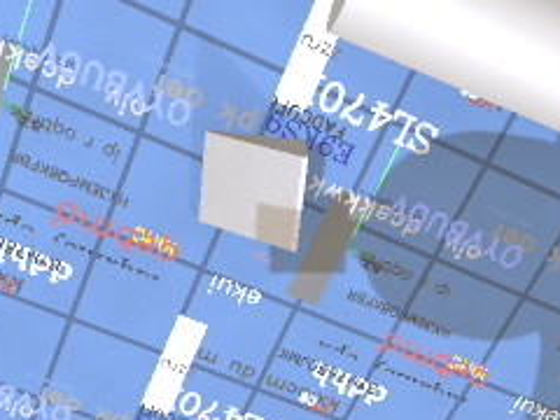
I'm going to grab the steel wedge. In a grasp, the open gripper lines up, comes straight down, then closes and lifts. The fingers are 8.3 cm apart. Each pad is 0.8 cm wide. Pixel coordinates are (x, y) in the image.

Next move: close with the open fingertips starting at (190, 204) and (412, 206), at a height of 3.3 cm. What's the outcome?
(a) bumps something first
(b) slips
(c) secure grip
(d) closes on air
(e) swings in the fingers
d
